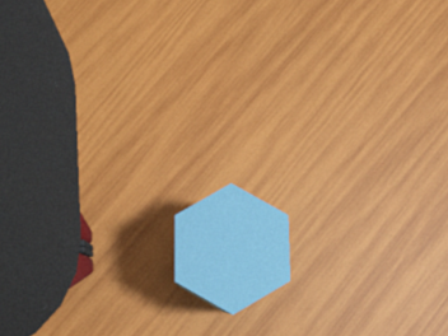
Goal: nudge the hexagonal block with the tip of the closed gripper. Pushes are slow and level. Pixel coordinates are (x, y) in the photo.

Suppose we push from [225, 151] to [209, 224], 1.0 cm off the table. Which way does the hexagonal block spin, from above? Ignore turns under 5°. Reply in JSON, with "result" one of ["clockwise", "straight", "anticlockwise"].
{"result": "anticlockwise"}
